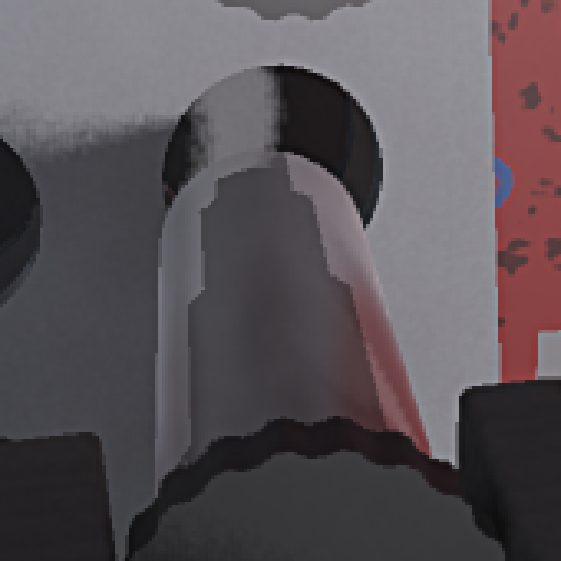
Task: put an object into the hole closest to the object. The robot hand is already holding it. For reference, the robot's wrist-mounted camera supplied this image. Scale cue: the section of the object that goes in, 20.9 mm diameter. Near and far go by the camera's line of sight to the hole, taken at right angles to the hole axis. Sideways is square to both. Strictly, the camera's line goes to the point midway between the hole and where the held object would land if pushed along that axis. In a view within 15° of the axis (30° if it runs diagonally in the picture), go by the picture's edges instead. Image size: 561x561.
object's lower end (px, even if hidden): [261, 248]
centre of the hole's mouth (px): [272, 178]
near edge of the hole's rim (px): [229, 75]
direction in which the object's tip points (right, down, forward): [0.00, -0.47, 0.88]
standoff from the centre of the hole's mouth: 16.1 mm
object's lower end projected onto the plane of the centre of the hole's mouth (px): [244, 205]

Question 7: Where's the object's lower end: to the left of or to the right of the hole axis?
left

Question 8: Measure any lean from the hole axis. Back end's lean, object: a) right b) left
b

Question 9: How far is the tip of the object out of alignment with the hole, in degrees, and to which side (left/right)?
4.3 degrees, right

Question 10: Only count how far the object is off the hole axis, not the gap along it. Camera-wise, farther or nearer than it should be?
Farther

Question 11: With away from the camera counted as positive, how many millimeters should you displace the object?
-1.5 mm
